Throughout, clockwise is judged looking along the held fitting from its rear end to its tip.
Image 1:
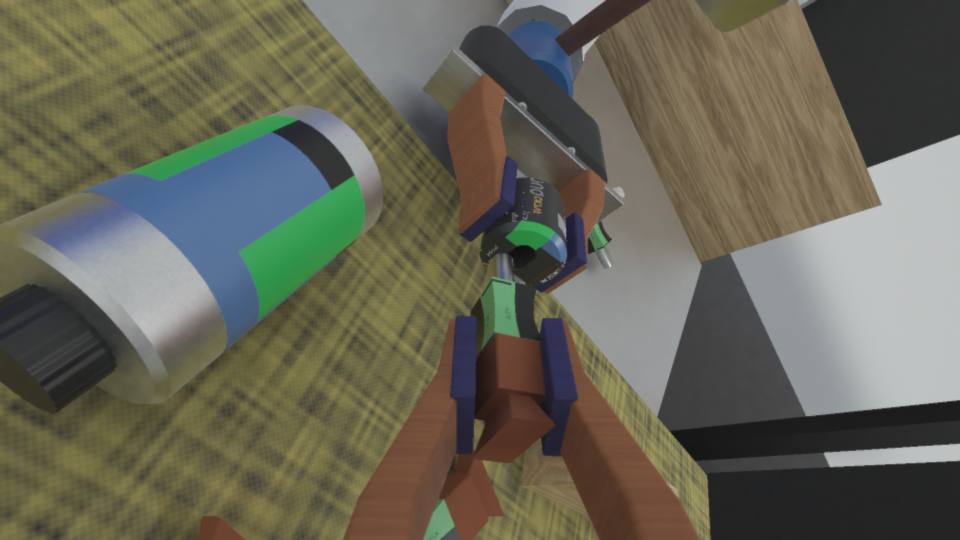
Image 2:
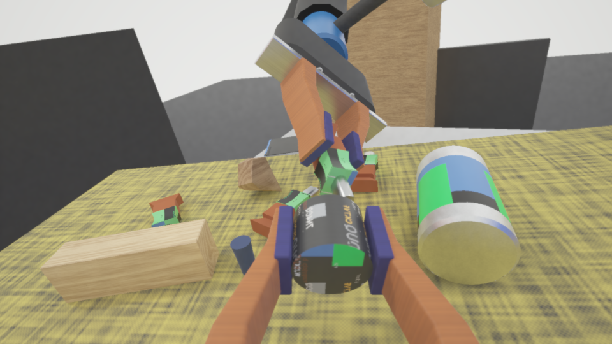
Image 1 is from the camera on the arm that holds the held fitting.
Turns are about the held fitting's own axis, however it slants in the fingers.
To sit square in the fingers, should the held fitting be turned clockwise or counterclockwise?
counterclockwise

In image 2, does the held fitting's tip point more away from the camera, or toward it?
toward
